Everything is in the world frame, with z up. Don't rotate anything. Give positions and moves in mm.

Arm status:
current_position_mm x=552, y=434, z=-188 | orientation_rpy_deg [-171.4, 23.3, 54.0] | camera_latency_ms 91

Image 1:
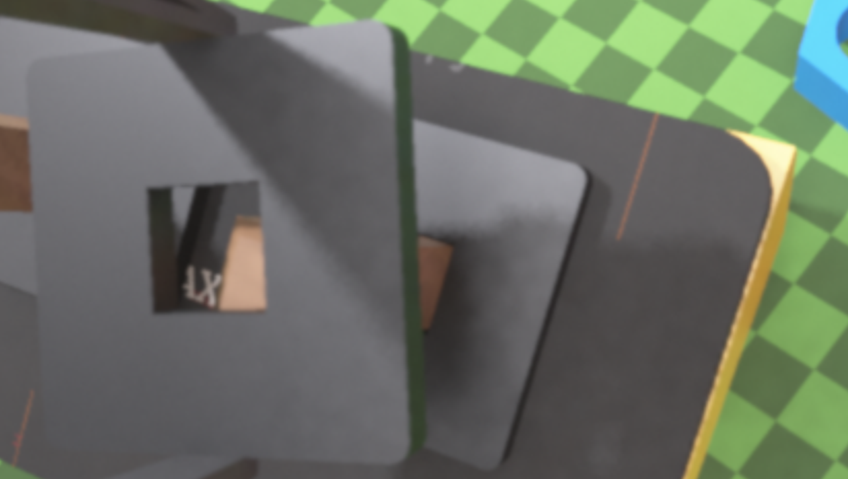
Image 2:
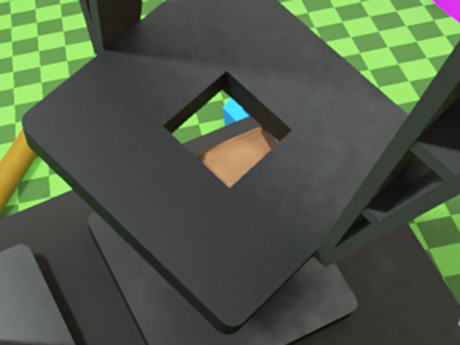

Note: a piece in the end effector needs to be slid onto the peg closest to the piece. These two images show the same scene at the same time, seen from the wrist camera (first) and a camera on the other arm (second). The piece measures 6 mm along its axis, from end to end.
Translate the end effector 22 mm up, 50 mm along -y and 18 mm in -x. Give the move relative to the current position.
x=-18, y=-50, z=22
